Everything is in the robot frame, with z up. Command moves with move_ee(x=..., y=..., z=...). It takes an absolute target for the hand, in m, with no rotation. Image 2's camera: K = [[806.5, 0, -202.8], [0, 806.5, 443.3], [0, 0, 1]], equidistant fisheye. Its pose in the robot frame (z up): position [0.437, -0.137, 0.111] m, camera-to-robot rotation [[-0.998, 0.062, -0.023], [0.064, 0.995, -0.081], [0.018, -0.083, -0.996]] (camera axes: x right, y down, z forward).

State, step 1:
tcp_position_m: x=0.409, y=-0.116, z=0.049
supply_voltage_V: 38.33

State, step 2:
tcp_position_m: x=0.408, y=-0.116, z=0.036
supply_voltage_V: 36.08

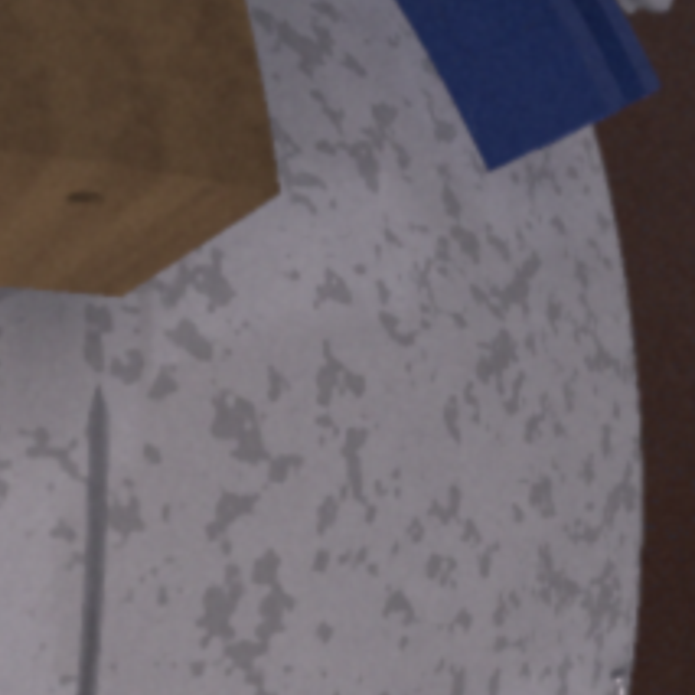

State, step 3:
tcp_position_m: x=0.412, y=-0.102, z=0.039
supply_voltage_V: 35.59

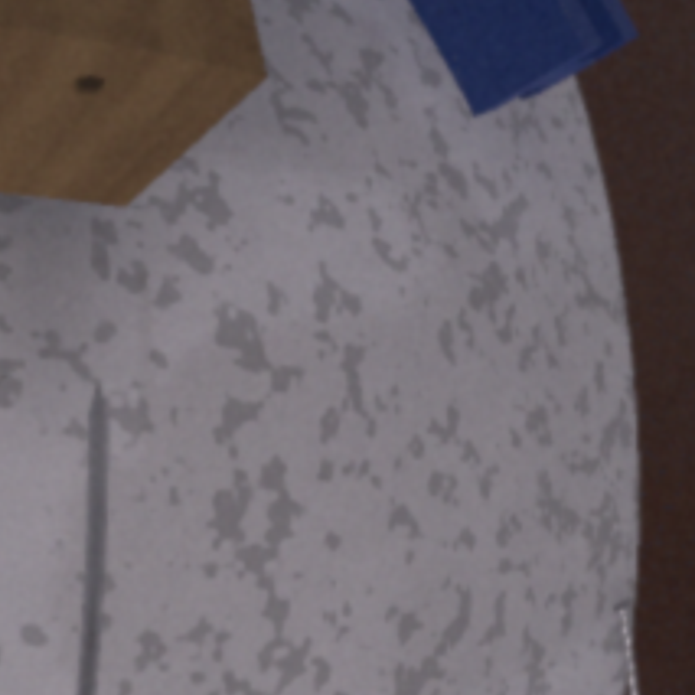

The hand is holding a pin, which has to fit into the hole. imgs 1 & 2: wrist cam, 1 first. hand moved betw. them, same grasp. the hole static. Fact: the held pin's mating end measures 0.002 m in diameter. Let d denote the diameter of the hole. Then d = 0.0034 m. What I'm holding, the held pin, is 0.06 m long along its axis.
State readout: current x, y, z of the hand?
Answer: x=0.412, y=-0.102, z=0.039
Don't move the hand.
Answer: move_ee(x=0.412, y=-0.102, z=0.039)
